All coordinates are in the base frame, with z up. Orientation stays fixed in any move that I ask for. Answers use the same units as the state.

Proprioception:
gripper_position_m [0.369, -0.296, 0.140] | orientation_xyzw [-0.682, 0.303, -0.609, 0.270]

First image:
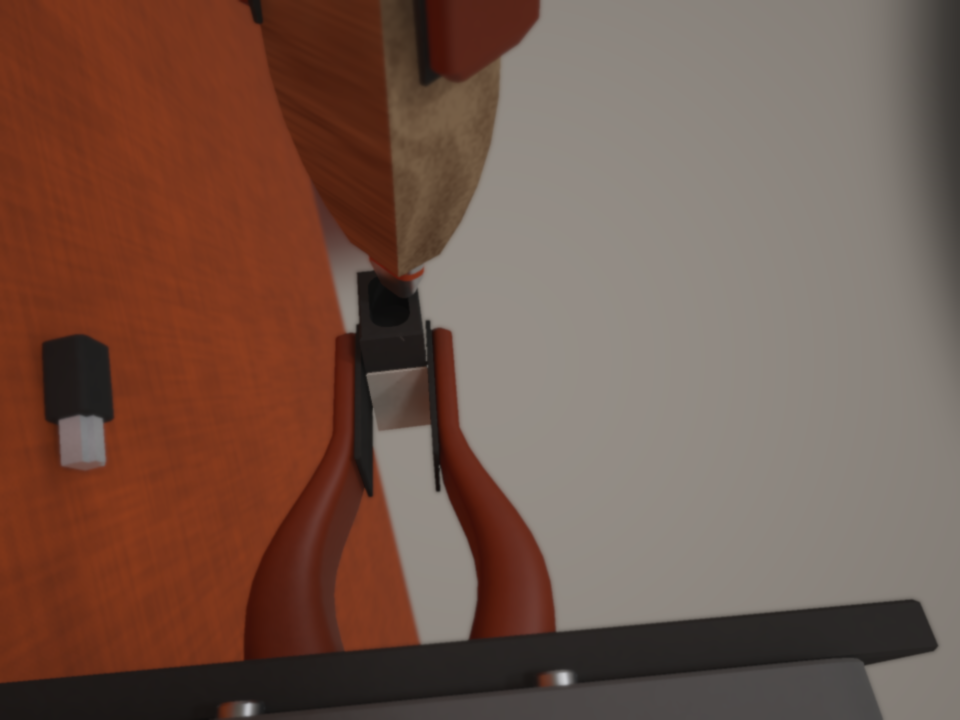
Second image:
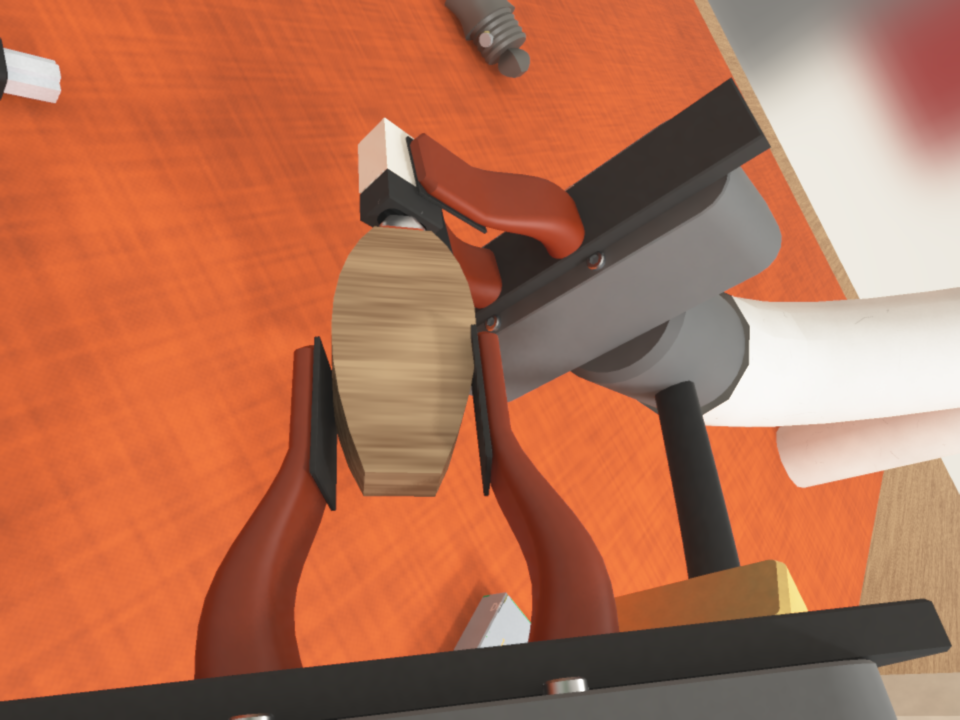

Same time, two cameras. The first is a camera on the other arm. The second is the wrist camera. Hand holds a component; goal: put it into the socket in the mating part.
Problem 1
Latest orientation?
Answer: [-0.682, 0.303, -0.609, 0.270]
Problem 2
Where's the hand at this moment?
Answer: [0.369, -0.296, 0.140]
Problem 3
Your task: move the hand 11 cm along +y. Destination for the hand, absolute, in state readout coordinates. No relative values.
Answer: [0.369, -0.186, 0.140]
